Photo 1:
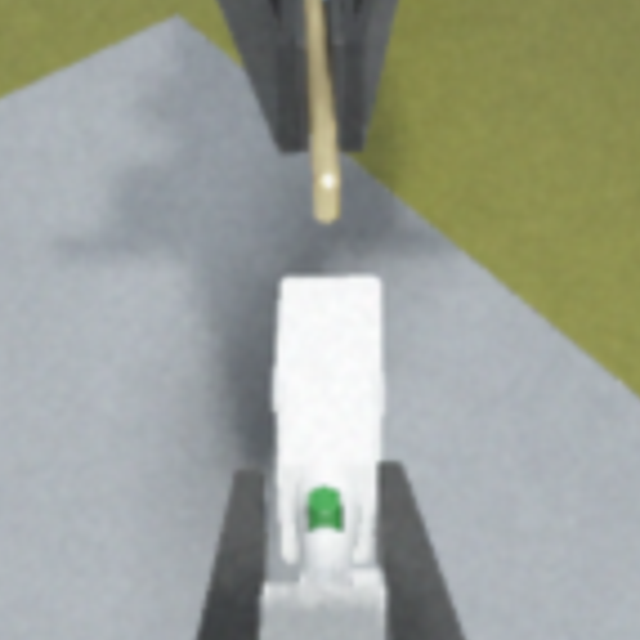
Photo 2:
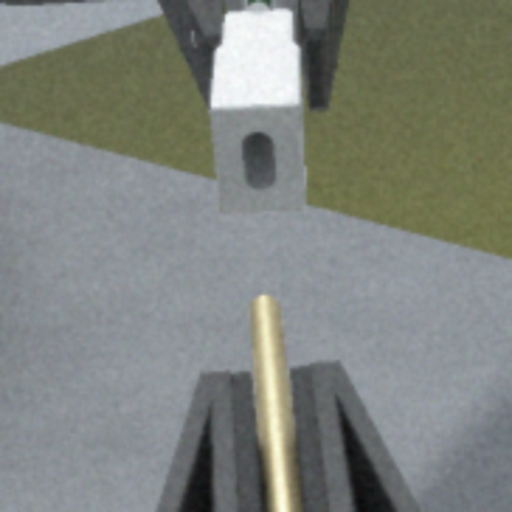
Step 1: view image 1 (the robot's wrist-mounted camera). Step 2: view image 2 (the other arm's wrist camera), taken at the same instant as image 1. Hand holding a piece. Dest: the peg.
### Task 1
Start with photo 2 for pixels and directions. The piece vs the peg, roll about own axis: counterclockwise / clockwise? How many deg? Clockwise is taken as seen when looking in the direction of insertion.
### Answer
1° counterclockwise
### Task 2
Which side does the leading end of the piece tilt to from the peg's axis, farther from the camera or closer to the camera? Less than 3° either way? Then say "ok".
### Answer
ok
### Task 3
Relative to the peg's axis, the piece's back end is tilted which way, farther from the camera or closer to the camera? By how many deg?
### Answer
2° closer
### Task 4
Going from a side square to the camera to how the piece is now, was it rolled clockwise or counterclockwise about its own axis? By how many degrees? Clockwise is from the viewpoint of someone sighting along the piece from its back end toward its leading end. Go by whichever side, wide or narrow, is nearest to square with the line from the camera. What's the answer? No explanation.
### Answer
5° clockwise
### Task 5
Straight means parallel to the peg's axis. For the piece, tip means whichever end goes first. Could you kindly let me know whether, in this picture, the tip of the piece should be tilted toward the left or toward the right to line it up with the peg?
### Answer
The tip should be tilted toward the right.
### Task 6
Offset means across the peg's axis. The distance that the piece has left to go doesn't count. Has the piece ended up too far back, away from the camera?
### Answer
No
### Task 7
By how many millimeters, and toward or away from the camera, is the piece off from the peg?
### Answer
4 mm toward the camera.
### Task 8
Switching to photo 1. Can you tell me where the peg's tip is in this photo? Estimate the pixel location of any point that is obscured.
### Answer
(328, 203)
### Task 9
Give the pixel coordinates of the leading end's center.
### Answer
(331, 328)
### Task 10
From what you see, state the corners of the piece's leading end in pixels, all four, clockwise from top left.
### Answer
(281, 277), (379, 276), (379, 377), (286, 377)
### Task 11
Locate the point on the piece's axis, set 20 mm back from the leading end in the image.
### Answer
(328, 463)
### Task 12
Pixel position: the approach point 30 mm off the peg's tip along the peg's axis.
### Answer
(341, 371)
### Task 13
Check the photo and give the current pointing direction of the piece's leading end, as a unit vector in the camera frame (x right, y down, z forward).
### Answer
[0.05, -0.68, 0.73]
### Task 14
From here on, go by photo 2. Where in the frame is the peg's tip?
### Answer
(265, 320)
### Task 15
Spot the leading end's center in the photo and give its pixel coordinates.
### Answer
(258, 161)
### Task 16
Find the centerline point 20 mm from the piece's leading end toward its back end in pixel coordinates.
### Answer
(261, 83)
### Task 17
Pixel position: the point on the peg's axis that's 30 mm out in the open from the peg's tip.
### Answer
(252, 179)
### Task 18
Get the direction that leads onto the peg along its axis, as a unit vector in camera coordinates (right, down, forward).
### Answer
[0.09, 0.60, -0.80]
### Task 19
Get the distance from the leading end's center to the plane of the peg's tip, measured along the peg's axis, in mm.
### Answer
27
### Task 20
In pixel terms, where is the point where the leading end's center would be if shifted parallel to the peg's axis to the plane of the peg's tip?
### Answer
(272, 288)
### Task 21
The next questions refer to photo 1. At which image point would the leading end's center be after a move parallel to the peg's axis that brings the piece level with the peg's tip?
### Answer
(320, 179)
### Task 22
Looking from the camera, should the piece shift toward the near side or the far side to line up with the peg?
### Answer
Far side
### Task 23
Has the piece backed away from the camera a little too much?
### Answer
No
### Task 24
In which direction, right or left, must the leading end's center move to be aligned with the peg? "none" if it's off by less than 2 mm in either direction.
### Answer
none
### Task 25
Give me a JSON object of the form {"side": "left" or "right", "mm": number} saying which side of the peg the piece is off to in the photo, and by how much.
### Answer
{"side": "left", "mm": 1}
